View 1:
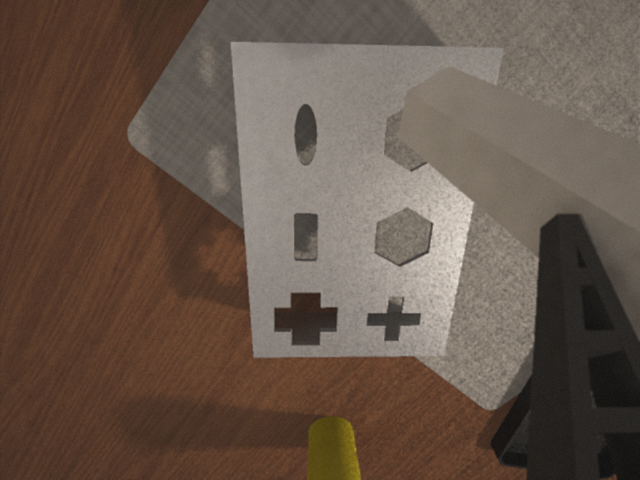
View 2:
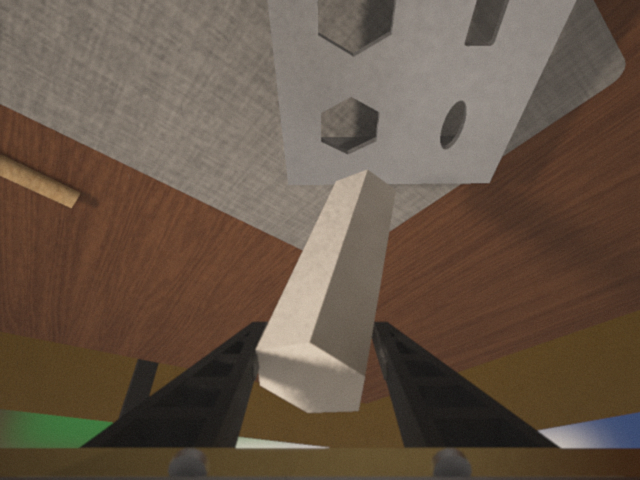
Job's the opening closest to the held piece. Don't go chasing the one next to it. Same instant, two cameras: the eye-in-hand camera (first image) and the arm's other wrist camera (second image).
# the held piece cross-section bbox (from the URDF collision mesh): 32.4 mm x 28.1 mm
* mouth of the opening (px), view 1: (415, 137)
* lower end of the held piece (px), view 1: (436, 114)
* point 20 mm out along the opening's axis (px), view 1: (428, 142)
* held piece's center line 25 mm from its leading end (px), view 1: (477, 139)
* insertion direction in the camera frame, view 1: [-0.03, -0.39, 0.92]
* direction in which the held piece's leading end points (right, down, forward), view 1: [-0.27, -0.60, 0.76]
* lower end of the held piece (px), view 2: (363, 200)
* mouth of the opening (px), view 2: (349, 127)
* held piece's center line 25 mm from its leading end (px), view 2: (355, 229)
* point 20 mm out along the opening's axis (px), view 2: (351, 151)
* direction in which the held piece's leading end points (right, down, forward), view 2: [0.25, -0.57, 0.78]
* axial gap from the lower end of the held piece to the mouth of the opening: 41 mm
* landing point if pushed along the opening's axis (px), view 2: (358, 148)
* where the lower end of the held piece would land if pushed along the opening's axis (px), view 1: (407, 108)
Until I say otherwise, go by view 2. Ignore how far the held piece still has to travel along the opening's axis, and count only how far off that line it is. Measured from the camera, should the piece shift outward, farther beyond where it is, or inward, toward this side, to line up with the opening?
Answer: Inward
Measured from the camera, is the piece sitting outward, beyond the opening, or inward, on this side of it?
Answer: Outward
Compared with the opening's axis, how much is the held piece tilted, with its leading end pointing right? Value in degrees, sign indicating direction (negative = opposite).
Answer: 11.8
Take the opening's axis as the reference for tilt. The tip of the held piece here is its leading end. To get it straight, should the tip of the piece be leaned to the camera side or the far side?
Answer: Lean it 16.7° to the camera side.
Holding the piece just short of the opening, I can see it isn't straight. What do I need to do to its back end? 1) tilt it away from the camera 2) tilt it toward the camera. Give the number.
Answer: 1
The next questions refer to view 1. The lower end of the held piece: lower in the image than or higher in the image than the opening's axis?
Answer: higher
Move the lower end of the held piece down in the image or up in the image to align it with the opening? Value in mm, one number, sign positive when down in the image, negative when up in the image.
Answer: 11
